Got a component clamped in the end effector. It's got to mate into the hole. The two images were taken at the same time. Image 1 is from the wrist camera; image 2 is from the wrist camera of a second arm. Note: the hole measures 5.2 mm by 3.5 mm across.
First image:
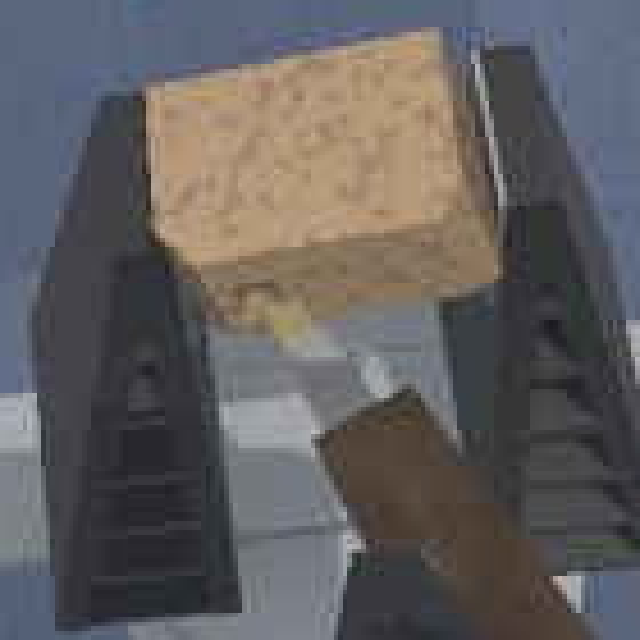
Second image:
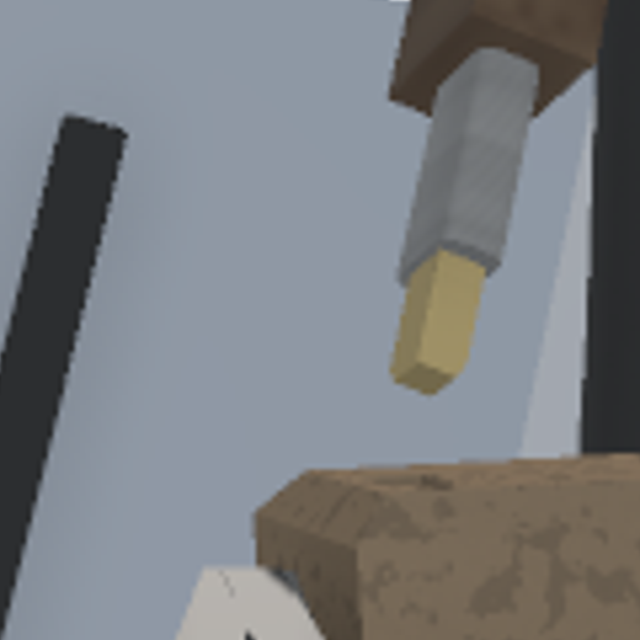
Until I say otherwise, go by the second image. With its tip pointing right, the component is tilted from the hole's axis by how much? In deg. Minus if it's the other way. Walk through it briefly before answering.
Tip at (425, 379)
20 mm back along its center line: (488, 81)
If it were straight, that would be at (403, 26)
The difference has a component of 83.9 px right
At about 17.04 px/mm, that's 83.9 / 17.04 = 4.9 mm
Its back end leans asin(4.9 / 20) = 14° that way, so its tip points left
So: -14

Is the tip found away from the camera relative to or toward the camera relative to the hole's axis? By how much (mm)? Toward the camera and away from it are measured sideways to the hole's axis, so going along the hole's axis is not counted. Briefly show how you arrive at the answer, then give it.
The second image: tip at (425, 379), hole at (408, 480)
The first image: tip at (286, 323), hole at (259, 300)
Let g be the gap along the axis, d the offset away from the second image's camera, and s the offset to the right in the second image
s ≈ 1.2 mm
In the second image it looks 5.5 mm out along the axis: 0.99 g + 0.1 d = 5.5
In the first image it looks 1.9 mm out along the axis: 0.88 g - 0.46 d + 0.07 s = 1.9
Solving: g = 5.0 mm, d = 5.6 mm
So: away, 5.6 mm

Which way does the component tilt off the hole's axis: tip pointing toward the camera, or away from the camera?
toward
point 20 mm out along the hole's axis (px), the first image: (280, 536)
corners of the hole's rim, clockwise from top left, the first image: (230, 289), (271, 281), (287, 310), (246, 317)
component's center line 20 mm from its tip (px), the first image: (391, 476)
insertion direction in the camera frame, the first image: [-0.02, -0.76, 0.65]
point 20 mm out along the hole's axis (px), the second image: (386, 111)
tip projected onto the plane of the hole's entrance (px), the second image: (430, 469)
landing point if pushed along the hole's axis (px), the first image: (281, 267)

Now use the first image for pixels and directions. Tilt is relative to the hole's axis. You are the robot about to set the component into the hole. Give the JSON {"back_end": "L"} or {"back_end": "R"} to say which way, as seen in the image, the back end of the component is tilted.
{"back_end": "R"}

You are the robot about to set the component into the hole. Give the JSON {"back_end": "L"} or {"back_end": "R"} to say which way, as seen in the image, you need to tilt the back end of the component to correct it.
{"back_end": "L"}

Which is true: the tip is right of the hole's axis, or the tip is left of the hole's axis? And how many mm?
right, 2.0 mm

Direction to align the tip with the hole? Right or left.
left
